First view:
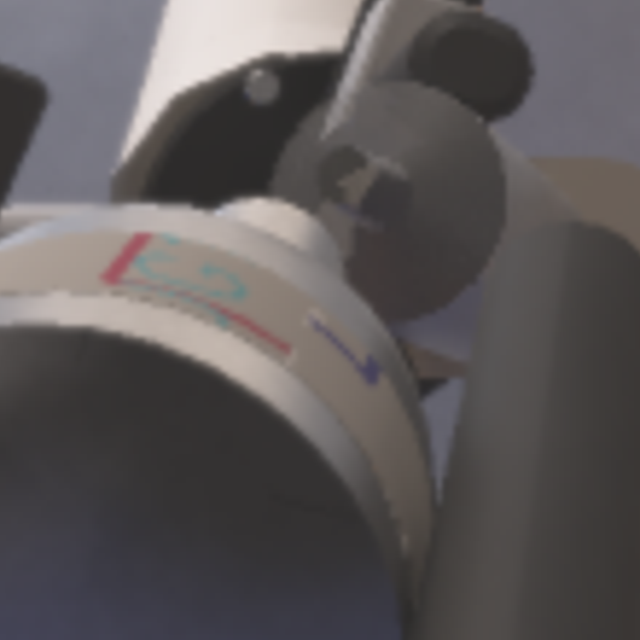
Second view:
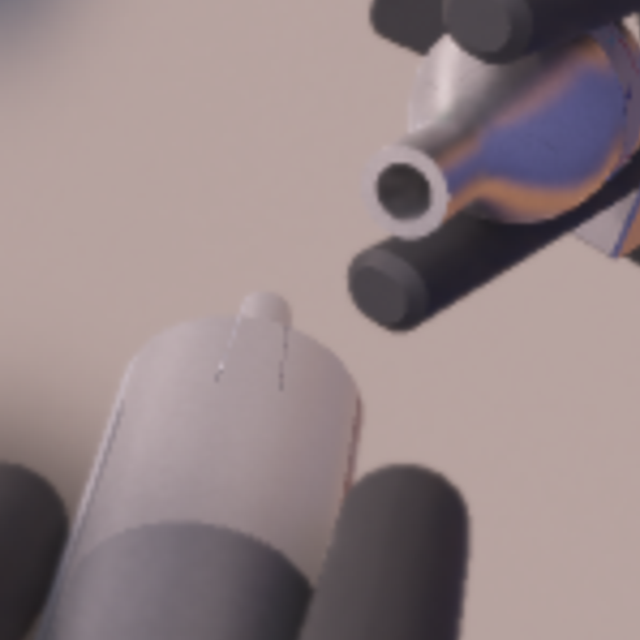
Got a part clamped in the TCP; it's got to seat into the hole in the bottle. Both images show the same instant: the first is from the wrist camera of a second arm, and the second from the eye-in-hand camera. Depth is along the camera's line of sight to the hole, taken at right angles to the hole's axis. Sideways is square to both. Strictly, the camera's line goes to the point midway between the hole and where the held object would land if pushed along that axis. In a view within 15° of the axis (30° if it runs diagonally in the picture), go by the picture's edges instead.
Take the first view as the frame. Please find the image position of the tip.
[343, 174]
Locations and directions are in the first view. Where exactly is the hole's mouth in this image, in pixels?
[260, 281]
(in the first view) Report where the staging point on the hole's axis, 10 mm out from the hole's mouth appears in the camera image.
[284, 237]
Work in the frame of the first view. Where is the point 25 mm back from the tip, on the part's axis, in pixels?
[419, 219]
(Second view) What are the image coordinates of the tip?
[266, 310]
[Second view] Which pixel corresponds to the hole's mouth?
[403, 192]
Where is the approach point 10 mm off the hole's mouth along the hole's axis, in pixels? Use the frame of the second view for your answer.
[364, 218]
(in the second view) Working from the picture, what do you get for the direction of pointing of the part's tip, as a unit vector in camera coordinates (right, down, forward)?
[-0.02, -0.57, 0.82]
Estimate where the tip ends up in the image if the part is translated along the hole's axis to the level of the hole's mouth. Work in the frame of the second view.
[414, 206]
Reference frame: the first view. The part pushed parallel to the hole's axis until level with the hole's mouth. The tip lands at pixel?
[275, 308]
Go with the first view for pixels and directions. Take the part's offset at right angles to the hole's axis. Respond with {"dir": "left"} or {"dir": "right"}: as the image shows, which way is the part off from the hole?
{"dir": "right"}
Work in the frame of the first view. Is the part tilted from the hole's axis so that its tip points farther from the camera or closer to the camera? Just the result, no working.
Closer
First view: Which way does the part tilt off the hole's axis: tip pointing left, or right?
Left
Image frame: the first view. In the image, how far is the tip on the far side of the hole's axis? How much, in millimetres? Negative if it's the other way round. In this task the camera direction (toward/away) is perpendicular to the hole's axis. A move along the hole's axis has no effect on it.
1.1
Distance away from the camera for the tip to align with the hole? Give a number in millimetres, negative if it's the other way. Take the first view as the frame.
-1.1
